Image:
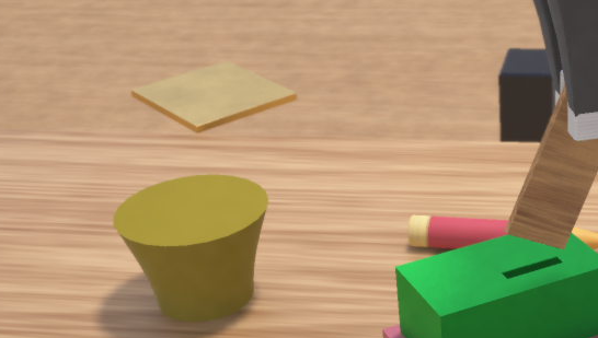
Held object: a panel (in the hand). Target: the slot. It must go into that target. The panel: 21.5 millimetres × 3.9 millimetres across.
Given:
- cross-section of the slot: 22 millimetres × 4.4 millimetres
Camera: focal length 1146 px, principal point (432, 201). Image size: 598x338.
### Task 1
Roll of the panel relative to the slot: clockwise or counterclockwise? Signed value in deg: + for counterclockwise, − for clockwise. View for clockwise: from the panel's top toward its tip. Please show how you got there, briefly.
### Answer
Across its tip, its midline runs from (506, 232) to (562, 247)
Matched to the slot, that would run from (508, 235) to (558, 244)
So it's rolled about 14° clockwise
Final answer: -14

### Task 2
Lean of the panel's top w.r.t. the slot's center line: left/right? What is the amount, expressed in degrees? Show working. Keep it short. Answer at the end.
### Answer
Tip at (534, 240)
30 mm back along its center line: (567, 160)
If it were straight, that would be at (533, 160)
The difference has a component of 35.1 px right
At about 3.04 px/mm, that's 35.1 / 3.04 = 11.5 mm
Its top leans asin(11.5 / 30) = 23° that way, so its tip points left
Final answer: Right, 23°

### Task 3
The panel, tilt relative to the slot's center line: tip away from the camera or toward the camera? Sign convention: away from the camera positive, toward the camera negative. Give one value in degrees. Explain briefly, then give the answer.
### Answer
If it were straight, the panel would be seen about 61° from end-on
It's seen about 73° from end-on
Its top leans 73 - 61 = 12° away from the camera, so its tip points toward the camera
Final answer: -12
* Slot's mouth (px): (532, 267)
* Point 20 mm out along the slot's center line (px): (531, 216)
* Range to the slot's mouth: 39.8 cm
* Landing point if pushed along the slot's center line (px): (534, 268)
